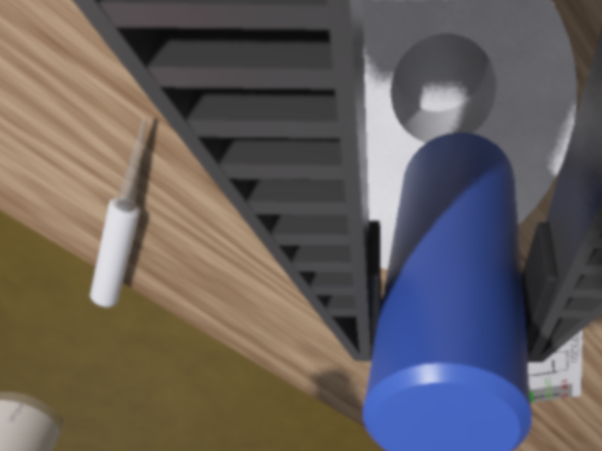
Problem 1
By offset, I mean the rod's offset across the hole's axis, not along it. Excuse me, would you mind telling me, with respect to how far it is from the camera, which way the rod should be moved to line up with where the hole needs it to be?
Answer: Nearer the camera
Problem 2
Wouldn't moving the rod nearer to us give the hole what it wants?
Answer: Yes
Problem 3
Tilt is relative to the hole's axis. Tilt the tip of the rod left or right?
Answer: Left
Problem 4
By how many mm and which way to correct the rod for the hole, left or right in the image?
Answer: 0.9 mm left
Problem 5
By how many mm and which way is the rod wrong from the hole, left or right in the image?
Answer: 0.9 mm right
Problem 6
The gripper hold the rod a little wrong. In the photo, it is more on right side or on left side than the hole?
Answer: Right side
